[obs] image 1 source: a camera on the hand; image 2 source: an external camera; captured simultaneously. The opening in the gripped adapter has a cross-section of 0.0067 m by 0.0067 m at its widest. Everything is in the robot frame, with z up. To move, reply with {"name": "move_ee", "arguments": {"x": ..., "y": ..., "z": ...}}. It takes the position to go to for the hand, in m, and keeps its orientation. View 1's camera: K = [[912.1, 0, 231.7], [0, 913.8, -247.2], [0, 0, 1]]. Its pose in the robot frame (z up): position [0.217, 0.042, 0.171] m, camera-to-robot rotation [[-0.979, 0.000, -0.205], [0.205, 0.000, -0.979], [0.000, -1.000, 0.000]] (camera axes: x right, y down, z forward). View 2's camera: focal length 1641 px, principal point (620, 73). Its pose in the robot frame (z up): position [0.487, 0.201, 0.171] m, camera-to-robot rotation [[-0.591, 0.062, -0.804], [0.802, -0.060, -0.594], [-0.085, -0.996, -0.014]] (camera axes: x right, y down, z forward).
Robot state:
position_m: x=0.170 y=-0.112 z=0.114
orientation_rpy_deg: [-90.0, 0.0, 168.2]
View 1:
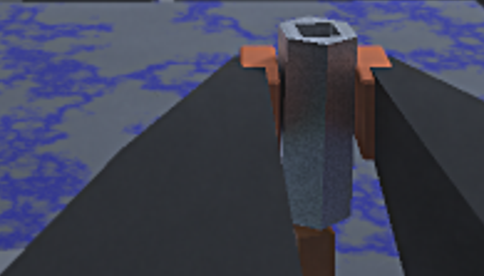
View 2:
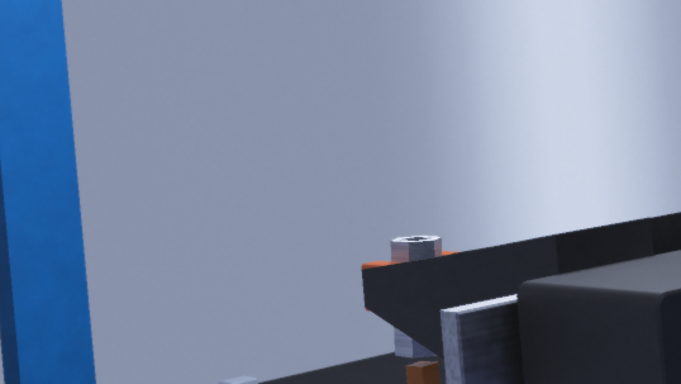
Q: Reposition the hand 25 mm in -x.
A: {"name": "move_ee", "arguments": {"x": 0.145, "y": -0.112, "z": 0.114}}
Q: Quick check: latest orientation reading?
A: [-90.0, 0.0, 168.2]
